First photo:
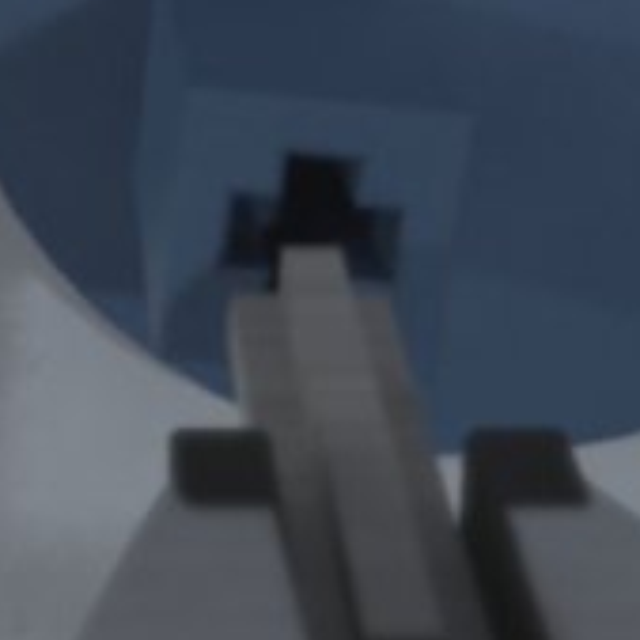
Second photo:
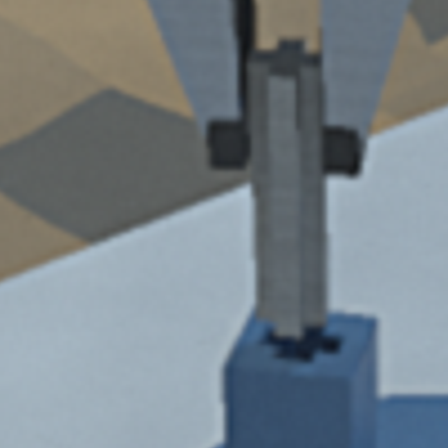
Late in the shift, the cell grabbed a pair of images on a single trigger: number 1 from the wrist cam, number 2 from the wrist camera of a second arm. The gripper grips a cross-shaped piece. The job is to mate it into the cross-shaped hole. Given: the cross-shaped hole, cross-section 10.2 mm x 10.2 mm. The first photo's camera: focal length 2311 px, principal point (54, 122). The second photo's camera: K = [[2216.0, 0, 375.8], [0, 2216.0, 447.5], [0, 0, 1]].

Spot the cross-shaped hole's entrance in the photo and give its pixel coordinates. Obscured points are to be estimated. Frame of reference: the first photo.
(314, 241)

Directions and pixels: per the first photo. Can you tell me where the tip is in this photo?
(307, 318)

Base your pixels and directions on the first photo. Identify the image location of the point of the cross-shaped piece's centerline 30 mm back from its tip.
(374, 616)

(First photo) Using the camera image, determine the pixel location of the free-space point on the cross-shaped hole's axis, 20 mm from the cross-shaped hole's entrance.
(355, 359)

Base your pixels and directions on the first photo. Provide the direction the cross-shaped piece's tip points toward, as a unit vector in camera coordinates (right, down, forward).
[0.00, -0.37, 0.93]

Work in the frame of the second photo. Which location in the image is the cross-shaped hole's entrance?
(302, 338)

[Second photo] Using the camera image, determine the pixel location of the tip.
(292, 315)

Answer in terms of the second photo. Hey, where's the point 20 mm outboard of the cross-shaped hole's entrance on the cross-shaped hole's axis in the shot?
(302, 202)

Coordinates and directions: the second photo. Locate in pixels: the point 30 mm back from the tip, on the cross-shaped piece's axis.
(288, 116)

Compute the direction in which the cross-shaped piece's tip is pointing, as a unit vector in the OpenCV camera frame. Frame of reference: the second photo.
[-0.01, 0.76, 0.65]

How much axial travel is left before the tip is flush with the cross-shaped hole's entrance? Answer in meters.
0.005 m

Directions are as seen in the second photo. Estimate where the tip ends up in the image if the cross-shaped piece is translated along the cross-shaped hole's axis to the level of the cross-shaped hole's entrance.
(292, 350)

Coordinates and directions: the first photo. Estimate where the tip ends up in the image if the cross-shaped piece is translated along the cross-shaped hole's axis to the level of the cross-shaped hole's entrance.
(298, 289)

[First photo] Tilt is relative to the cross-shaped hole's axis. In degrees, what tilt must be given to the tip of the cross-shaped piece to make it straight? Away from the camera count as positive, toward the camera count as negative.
+7°

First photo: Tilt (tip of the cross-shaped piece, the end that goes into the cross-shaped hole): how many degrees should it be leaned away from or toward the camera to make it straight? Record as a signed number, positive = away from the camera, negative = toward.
7°

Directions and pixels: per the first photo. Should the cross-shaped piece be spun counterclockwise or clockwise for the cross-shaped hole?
Clockwise

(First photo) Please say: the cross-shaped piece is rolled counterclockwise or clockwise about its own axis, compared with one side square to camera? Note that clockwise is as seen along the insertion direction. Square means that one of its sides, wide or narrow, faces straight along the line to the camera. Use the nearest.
Clockwise

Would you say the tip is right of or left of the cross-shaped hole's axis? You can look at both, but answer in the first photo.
Left

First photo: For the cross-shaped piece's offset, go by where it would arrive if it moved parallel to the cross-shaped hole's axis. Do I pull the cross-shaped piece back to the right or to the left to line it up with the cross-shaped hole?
right

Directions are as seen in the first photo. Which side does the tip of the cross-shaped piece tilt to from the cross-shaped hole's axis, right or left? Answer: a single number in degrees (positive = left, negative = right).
-2

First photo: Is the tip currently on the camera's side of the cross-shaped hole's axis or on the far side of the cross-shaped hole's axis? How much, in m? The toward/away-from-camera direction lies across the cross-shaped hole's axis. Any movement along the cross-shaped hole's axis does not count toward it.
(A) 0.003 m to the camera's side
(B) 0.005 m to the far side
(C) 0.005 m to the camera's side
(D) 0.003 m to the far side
D

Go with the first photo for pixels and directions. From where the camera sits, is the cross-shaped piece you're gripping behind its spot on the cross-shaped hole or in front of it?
Behind

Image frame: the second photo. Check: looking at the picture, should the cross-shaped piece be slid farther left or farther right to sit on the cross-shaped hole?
Farther right

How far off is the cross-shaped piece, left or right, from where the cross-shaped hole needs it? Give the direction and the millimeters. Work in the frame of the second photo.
1 mm left

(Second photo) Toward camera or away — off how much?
3 mm toward the camera.

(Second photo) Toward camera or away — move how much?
3 mm away from the camera.
